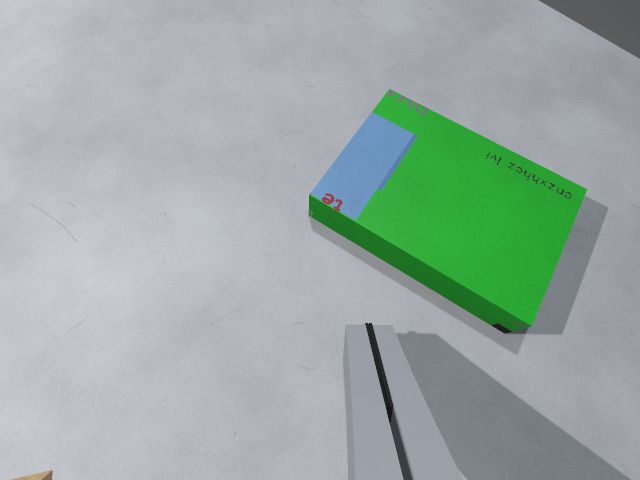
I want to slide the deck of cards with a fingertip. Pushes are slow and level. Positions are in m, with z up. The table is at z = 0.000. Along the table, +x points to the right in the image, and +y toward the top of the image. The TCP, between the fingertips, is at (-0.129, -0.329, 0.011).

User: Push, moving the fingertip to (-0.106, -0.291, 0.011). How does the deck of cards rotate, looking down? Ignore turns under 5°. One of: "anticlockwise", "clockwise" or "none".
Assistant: none

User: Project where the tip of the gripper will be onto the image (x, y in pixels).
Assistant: (421, 237)
